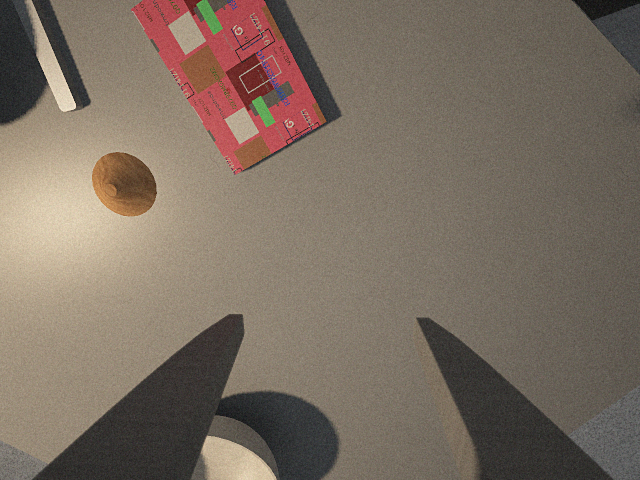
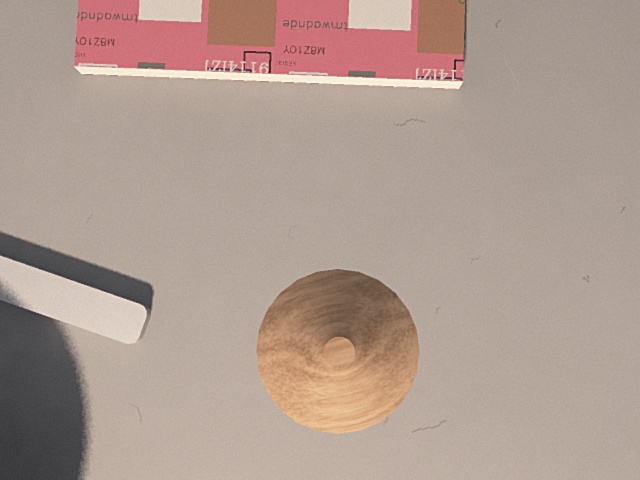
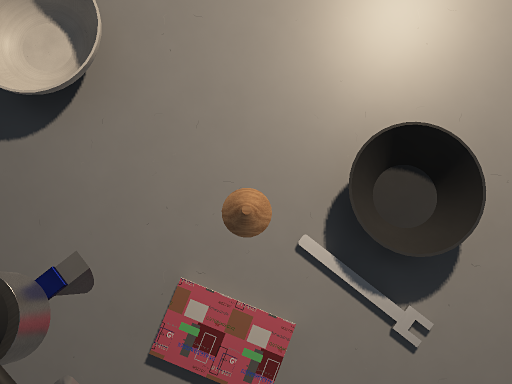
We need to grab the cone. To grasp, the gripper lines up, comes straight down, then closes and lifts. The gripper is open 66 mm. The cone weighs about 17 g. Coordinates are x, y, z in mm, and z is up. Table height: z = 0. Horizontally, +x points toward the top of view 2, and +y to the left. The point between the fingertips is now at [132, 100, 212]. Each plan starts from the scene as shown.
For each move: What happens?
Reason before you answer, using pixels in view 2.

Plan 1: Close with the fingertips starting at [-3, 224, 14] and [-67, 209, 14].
Open fingertips: [316, 270] and [355, 443]
Their height above the table: 14 mm
Way in: clear.
The fingers overlap it by 8 mm from their tips.
They meet a corner or a slope.
That's too steep for friction to hold.
Answer: It slips out of the fingers as they lift.

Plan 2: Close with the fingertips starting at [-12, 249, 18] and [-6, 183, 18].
Open fingertips: [248, 292] and [425, 278]
Their height above the table: 18 mm
Way in: clear.
Between the pads: nothing. They close 7 mm short of it.
Answer: The fingers miss it, and close on air.
